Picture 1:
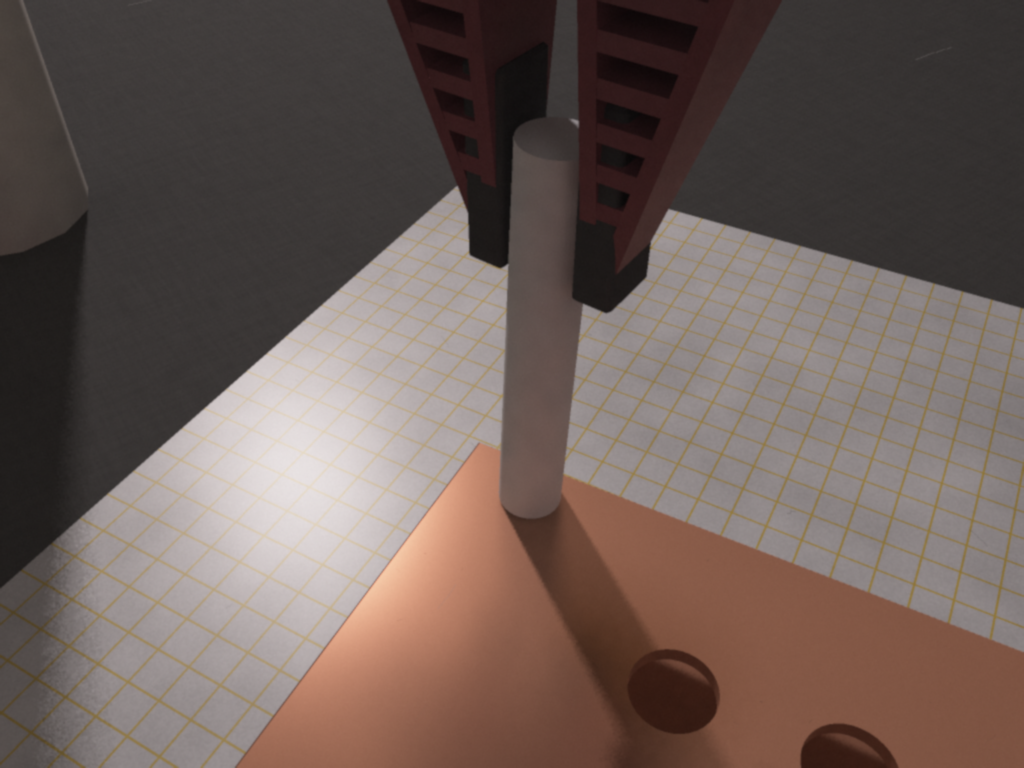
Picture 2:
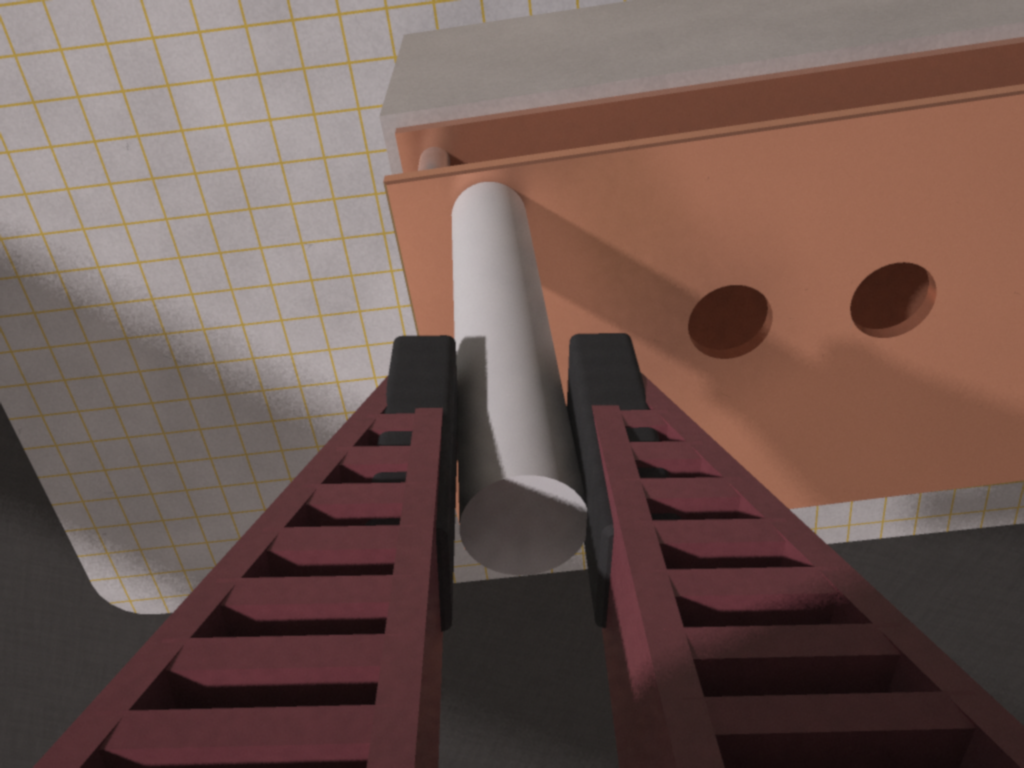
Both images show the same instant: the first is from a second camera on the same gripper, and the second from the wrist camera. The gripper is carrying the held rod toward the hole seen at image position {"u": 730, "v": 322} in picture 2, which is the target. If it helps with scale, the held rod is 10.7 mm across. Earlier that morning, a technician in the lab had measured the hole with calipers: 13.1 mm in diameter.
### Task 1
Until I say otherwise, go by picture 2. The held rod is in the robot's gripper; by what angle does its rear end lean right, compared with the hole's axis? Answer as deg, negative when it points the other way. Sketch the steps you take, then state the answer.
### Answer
Leading end at (489, 217)
50 mm back along its center line: (511, 411)
If it were straight, that would be at (494, 416)
The difference has a component of 18.1 px right
At about 10.13 px/mm, that's 18.1 / 10.13 = 1.8 mm
Its rear end leans asin(1.8 / 50) = 2° that way, so its leading end points left
So: 2

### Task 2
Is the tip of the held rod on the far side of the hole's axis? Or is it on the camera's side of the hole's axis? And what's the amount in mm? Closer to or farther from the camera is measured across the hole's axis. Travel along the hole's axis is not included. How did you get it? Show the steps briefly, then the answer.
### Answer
Picture 2: leading end at (489, 217), hole at (730, 322)
Picture 1: leading end at (529, 493), hole at (673, 690)
Let g be the gap along the axis, d the offset away from picture 2's camera, and s the offset to the right in picture 2
s ≈ -30.0 mm
In picture 2 it looks -28.1 mm out along the axis: 0.54 g + 0.83 d + 0.16 s = -28.1
In picture 1 it looks 23.9 mm out along the axis: 0.5 g - 0.86 d + 0.02 s = 23.9
Solving: g = 0.3 mm, d = -28.3 mm
So: 28.3 mm to the camera's side

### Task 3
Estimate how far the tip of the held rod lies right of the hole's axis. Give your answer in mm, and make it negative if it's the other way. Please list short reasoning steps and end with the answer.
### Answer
Leading end at (489, 217), hole at (730, 322)
Gap along the axis ≈ 0.3 mm
Pushed straight in, it lands at (489, 216)
Its miss has a component of 203.1 px left
Scale that way ≈ 6.76 px/mm
Offset = 203.1 / 6.76 = 30.0 mm
So: -30.0

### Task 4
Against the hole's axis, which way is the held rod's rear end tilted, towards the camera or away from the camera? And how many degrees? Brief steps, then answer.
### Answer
Leading end at (489, 217)
50 mm back along its center line: (511, 411)
If it were straight, that would be at (494, 416)
The difference has a component of 0.3 px towards the camera
At about 8.59 px/mm, that's 0.3 / 8.59 = 0.0 mm
Its rear end leans asin(0.0 / 50) = 0° that way
So: 0 degrees
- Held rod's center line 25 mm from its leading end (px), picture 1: (538, 388)
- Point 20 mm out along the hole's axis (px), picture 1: (692, 610)
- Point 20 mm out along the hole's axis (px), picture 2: (763, 393)
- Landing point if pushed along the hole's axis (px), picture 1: (529, 495)

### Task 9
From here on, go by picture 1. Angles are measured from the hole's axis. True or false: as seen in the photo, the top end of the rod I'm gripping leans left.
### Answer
False

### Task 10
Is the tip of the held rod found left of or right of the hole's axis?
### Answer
Left
